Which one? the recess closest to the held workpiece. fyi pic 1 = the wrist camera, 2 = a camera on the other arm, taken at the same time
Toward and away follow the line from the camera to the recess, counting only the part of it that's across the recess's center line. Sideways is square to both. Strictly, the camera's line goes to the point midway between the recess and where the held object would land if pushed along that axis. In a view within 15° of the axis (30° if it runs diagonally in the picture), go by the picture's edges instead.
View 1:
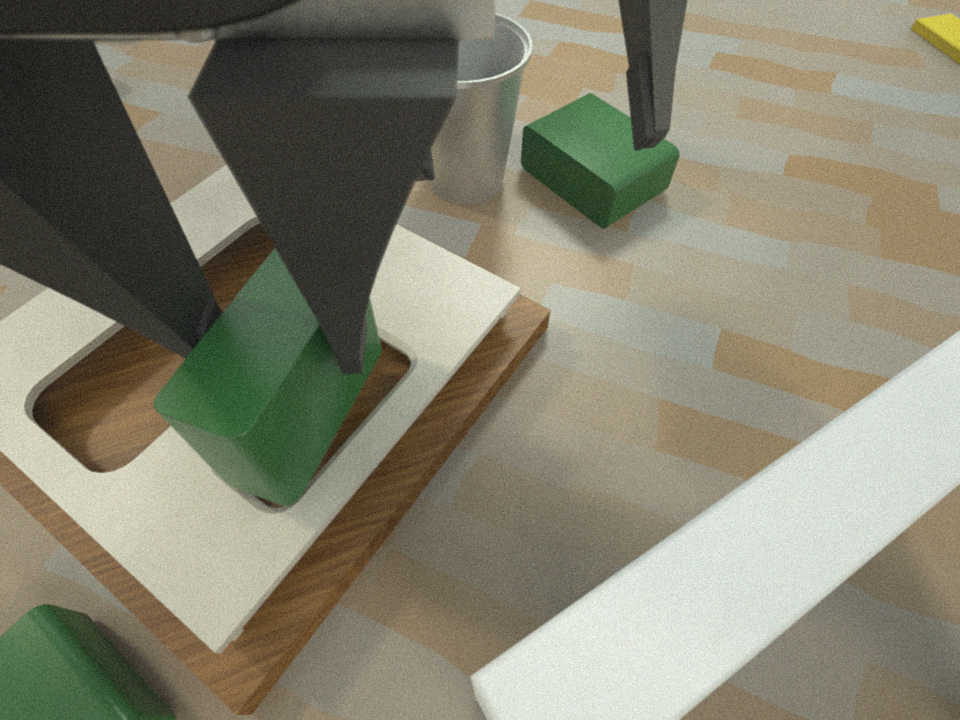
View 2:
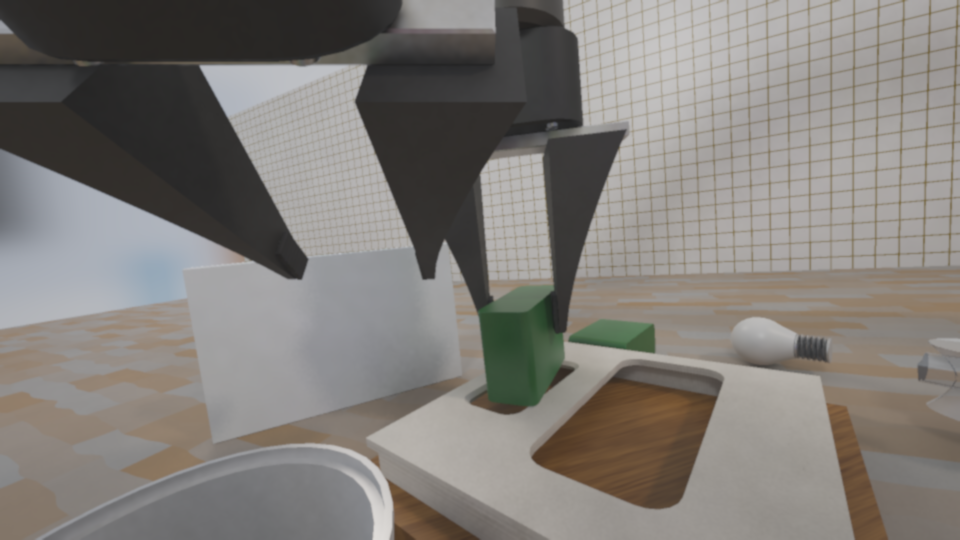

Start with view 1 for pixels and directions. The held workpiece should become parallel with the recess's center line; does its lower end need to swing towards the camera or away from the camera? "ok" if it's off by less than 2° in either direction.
ok
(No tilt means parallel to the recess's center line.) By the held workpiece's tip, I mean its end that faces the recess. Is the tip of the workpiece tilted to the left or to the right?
The tip is tilted to the left.
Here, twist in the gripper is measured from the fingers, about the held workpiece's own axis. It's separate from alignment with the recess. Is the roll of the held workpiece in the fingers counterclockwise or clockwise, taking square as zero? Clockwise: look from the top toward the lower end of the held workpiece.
clockwise
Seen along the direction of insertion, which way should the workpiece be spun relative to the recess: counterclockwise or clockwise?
It should be spun clockwise.
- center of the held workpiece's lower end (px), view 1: (308, 407)
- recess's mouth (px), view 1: (319, 405)
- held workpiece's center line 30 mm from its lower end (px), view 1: (277, 343)
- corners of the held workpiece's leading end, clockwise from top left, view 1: (320, 325), (386, 345), (293, 510), (217, 481)
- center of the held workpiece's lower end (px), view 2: (530, 376)
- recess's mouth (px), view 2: (525, 380)
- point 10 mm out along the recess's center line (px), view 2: (524, 359)
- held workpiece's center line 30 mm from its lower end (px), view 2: (524, 312)
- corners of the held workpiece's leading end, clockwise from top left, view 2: (526, 353), (566, 355), (536, 408), (485, 401)
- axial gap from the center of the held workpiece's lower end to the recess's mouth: 1.4 mm
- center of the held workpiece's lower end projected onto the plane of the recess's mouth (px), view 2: (531, 378)
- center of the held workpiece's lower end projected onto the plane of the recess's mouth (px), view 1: (310, 410)
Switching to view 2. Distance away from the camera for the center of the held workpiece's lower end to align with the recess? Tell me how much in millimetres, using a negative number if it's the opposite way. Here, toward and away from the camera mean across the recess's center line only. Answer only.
-1.4
